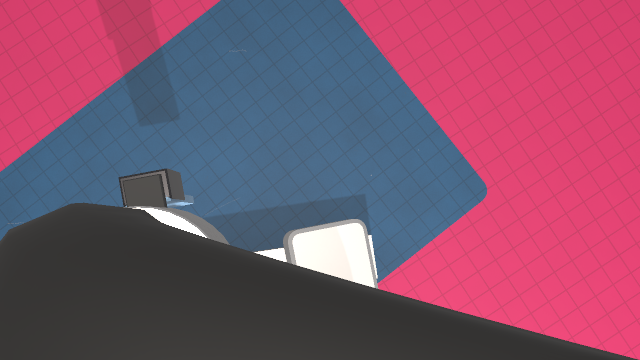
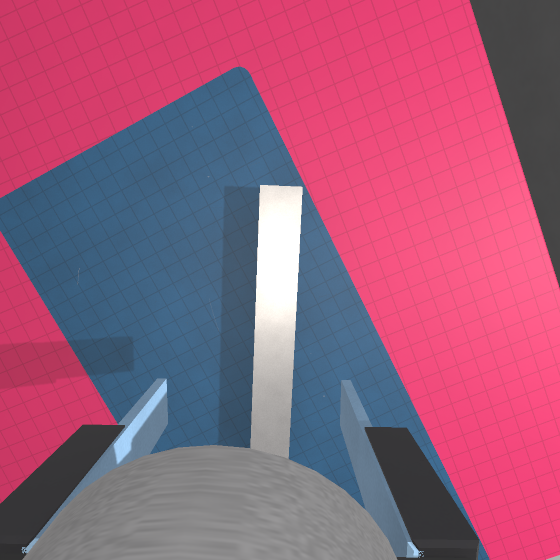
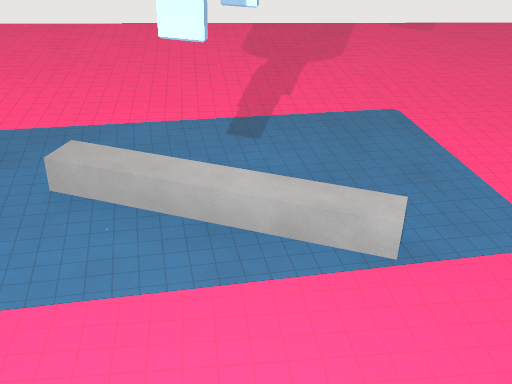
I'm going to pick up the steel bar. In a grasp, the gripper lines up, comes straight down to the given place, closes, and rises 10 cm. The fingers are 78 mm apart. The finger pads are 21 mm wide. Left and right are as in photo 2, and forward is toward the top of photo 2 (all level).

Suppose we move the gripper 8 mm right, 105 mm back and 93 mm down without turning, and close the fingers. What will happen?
It swings in the fingers, since they grip too far from its center of mass.

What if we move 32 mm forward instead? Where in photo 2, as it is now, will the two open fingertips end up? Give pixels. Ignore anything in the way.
(165, 331) and (341, 333)

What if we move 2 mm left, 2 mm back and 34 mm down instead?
(183, 375) and (325, 376)

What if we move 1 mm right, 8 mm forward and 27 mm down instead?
(185, 362) and (333, 363)

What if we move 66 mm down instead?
(200, 351) and (323, 352)

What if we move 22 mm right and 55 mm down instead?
(233, 358) and (362, 359)

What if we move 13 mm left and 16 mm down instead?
(153, 384) and (309, 386)

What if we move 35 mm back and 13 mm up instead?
(162, 490) and (343, 491)

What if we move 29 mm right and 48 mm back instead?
(233, 496) and (399, 497)
